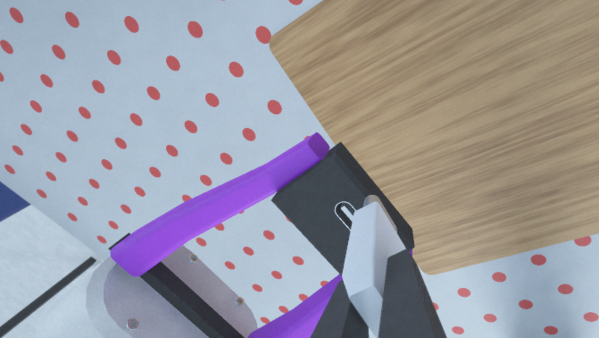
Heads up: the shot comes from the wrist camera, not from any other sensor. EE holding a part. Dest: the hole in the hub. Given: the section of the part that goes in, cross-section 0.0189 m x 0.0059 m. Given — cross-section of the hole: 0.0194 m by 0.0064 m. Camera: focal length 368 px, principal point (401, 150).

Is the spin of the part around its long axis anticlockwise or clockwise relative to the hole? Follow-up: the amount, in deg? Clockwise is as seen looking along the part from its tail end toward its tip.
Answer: Clockwise, 9°
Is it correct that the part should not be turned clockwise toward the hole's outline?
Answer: Yes
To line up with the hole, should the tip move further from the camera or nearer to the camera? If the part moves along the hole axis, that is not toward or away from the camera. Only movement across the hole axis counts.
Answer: Further
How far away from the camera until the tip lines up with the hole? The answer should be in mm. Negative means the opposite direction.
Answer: 4.5
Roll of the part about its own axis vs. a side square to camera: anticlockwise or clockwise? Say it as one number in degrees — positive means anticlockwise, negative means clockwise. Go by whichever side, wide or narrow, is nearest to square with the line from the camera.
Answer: 31
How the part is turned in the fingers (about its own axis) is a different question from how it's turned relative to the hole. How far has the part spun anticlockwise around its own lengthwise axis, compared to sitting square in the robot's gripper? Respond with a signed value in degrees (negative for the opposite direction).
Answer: 0
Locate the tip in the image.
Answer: (380, 215)
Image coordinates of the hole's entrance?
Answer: (354, 222)
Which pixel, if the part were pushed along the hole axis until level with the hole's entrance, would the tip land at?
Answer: (380, 214)
